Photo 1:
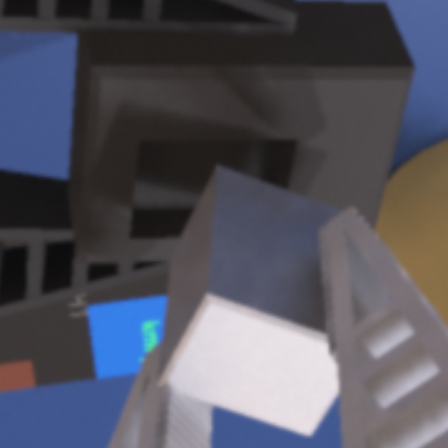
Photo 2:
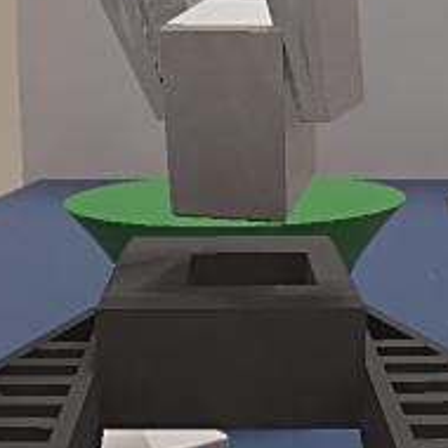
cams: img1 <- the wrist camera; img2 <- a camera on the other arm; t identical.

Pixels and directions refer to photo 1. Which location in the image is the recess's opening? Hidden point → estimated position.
(211, 190)
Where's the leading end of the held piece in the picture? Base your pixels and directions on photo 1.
(265, 233)
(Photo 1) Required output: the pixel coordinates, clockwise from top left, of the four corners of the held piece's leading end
(220, 167), (354, 216), (307, 294), (178, 249)
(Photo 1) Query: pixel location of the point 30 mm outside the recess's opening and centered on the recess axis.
(253, 360)
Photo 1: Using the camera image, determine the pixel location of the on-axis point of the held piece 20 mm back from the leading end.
(261, 342)
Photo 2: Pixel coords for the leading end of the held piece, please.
(247, 195)
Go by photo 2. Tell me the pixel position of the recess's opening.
(250, 268)
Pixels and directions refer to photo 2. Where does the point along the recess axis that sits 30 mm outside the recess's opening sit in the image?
(249, 33)
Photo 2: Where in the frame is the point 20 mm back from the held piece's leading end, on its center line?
(241, 47)
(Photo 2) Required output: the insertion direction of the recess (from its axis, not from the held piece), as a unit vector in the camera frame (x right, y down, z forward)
[0.01, 0.98, 0.21]
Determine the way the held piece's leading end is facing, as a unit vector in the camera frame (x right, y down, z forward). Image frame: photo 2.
[0.04, 0.91, 0.41]
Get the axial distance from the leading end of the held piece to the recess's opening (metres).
0.0087 m
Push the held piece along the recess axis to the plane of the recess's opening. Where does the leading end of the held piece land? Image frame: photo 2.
(247, 259)
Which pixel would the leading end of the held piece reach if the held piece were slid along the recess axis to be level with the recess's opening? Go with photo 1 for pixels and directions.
(253, 188)
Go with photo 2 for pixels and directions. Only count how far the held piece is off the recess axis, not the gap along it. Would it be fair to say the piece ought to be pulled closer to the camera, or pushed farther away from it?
pulled
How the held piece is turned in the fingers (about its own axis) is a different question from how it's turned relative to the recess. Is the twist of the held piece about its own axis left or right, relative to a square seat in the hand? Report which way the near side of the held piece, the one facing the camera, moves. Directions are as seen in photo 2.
Right
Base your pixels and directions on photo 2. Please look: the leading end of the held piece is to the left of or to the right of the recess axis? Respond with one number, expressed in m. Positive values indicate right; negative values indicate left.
-0.0003
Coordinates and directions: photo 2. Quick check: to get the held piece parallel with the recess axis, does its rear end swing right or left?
Right
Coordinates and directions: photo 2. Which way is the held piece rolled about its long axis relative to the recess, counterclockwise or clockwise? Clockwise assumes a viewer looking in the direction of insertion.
Clockwise
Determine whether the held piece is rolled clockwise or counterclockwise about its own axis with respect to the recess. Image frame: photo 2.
Clockwise
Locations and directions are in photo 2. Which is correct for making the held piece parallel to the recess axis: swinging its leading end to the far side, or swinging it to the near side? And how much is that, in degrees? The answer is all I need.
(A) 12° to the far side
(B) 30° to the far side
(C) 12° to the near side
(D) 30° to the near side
C
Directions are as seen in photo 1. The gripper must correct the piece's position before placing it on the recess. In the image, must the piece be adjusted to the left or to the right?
To the left
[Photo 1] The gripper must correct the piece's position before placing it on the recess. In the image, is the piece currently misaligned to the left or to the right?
To the right
